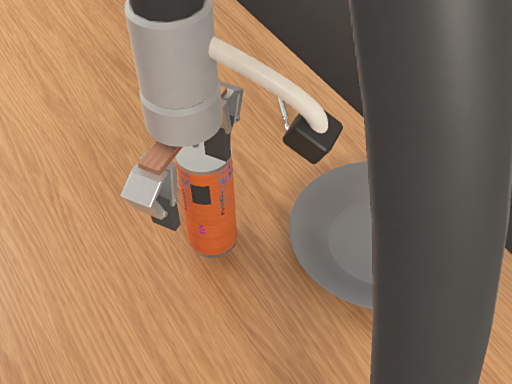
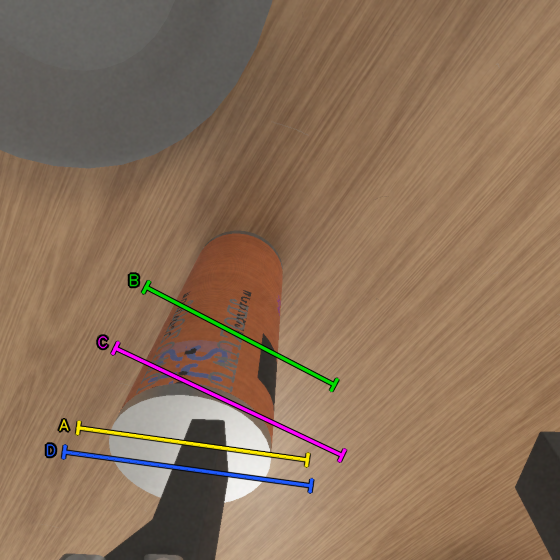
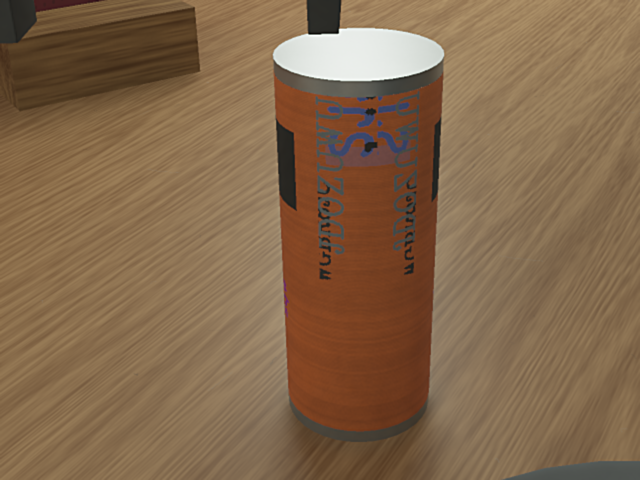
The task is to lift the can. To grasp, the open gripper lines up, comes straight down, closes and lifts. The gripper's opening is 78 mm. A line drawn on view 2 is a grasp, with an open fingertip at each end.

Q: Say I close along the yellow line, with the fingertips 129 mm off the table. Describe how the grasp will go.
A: It's held firmly, and lifts cleanly.
